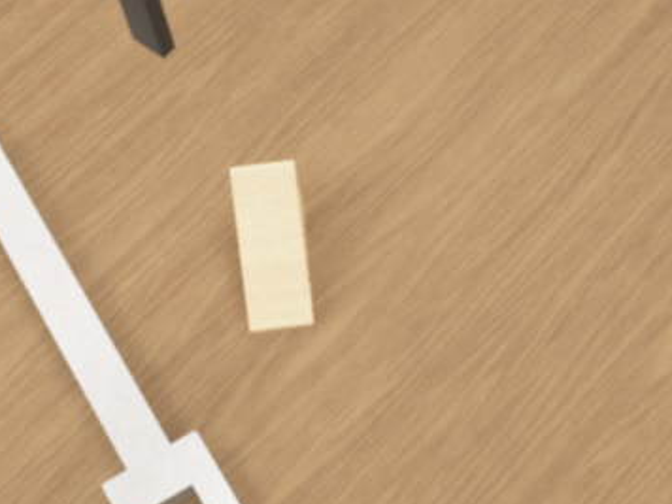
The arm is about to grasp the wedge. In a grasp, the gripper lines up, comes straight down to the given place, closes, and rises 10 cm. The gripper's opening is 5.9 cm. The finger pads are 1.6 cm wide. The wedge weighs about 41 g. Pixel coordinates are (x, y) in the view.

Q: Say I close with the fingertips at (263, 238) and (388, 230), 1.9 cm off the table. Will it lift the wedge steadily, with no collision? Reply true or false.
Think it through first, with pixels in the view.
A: Way in: a finger hits the wedge at (247, 210).
Answer: false
